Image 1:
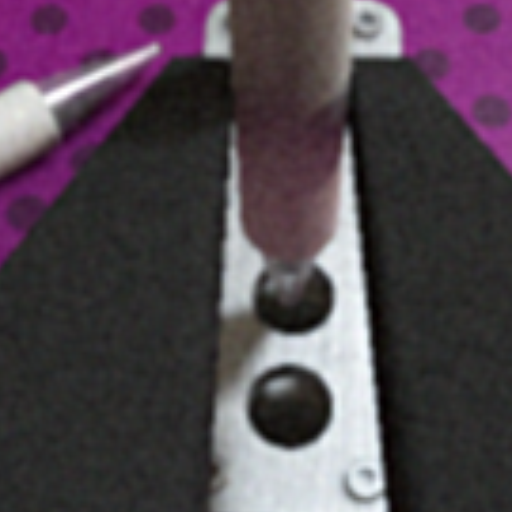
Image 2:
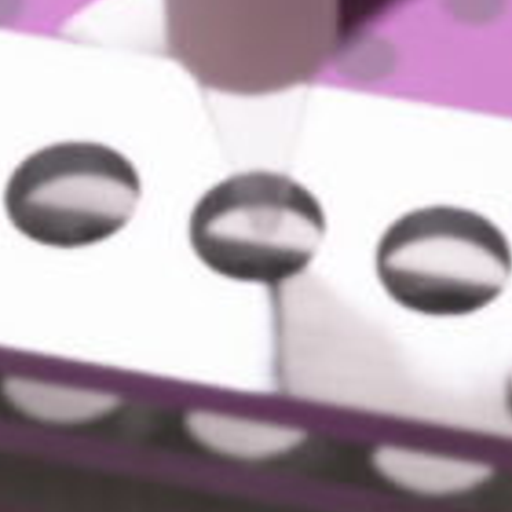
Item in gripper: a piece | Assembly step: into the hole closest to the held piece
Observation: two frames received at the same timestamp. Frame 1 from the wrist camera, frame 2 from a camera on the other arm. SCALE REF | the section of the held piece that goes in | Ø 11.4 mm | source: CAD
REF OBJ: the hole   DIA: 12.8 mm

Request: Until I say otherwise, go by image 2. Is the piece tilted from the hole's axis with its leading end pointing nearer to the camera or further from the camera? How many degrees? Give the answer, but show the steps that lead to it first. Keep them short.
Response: If it were straight, the piece would be seen about 36° from end-on
It's seen about 36° from end-on
Its tail end leans 36 - 36 = 0°
Answer: 0 deg
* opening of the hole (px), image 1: (293, 296)
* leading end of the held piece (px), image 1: (289, 299)
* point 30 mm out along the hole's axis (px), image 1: (294, 198)
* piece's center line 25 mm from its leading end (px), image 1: (289, 219)
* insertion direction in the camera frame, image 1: [0.02, 0.57, 0.82]
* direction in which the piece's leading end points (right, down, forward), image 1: [0.02, 0.57, 0.82]
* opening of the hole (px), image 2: (256, 226)
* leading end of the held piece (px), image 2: (265, 226)
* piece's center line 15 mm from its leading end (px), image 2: (257, 119)
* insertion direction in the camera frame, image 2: [-0.03, 0.58, 0.81]
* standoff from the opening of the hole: 1.1 mm
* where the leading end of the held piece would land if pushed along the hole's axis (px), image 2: (266, 234)
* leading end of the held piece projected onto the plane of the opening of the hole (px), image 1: (289, 302)
